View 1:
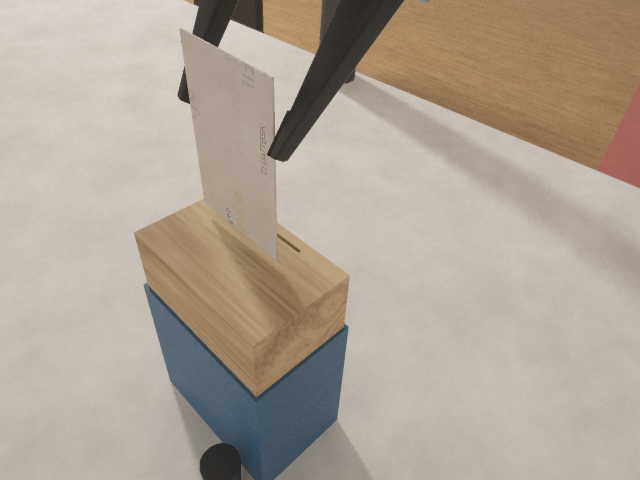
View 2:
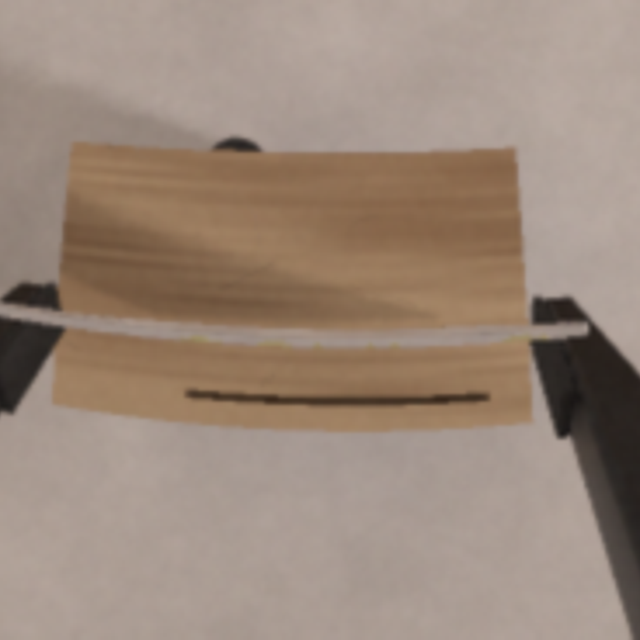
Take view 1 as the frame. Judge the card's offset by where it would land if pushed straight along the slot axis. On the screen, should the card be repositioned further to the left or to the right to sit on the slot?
It should be repositioned further to the right.
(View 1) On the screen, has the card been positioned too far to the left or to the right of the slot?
It has been positioned too far to the left.
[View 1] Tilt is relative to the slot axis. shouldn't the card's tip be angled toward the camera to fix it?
yes
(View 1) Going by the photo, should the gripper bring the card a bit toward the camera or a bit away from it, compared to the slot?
A bit away from the camera, 8.2 mm.
